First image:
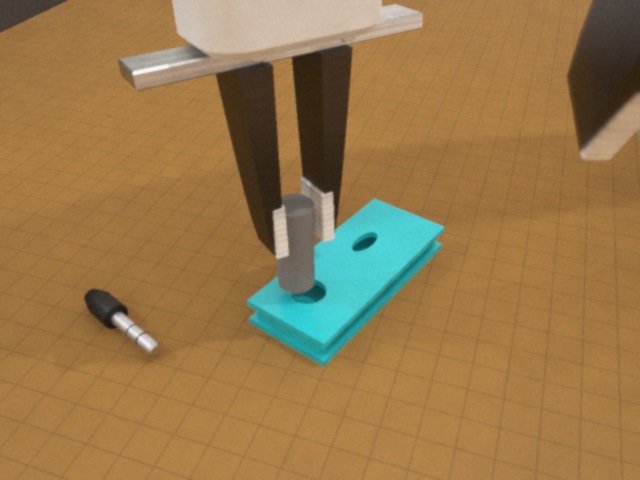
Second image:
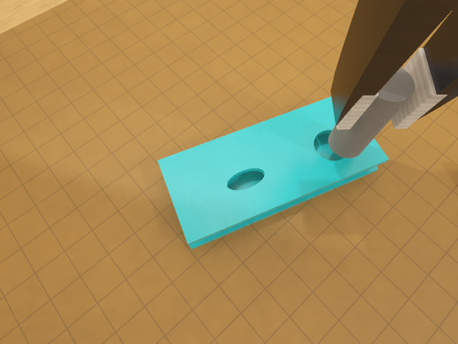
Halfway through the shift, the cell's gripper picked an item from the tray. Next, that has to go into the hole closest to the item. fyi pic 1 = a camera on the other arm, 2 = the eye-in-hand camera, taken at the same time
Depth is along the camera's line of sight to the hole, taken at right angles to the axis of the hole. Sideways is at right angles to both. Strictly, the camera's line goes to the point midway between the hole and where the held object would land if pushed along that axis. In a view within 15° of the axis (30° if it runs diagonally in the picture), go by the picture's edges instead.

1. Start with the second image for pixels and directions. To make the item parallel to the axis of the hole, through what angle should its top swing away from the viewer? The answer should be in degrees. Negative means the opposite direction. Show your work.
If it were straight, the item would be seen about 36° from end-on
It's seen about 36° from end-on
Its top leans 36 - 36 = 0°
Final answer: 0
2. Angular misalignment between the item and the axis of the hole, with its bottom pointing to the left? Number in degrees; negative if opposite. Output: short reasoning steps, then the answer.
Bottom at (345, 142)
30 mm back along its center line: (374, 103)
If it were straight, that would be at (374, 102)
The difference has a component of 0.2 px to the right
At about 2.76 px/mm, that's 0.2 / 2.76 = 0.1 mm
Its top leans asin(0.1 / 30) = 0° that way
Final answer: 0
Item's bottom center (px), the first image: (296, 281)
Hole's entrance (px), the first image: (307, 290)
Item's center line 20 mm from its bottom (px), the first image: (295, 246)
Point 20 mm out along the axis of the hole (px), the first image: (307, 257)
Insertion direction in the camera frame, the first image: [0.00, 0.78, 0.63]
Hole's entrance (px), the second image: (331, 145)
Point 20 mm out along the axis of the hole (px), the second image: (346, 122)
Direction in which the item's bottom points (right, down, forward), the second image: [0.00, 0.40, 0.91]
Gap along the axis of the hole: 6.3 mm
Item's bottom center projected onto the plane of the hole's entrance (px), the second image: (341, 148)
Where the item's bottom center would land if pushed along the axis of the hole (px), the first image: (296, 291)
